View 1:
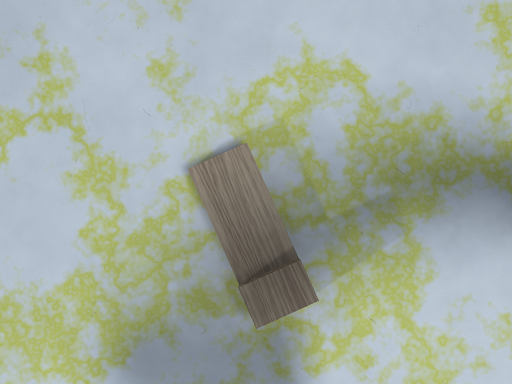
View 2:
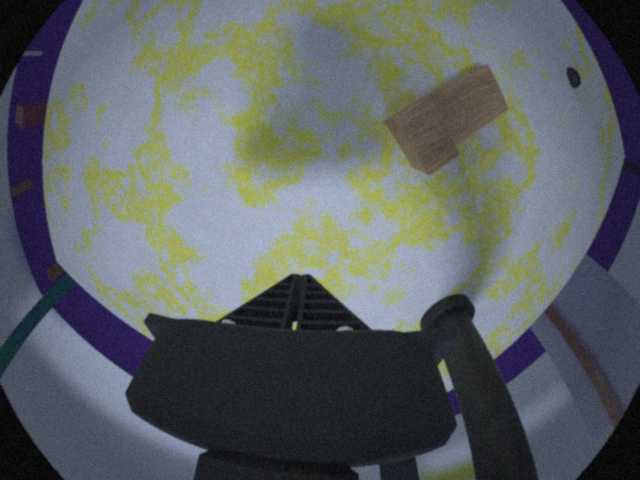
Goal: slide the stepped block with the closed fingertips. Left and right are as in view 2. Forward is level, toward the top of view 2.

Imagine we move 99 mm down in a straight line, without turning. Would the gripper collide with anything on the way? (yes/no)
no
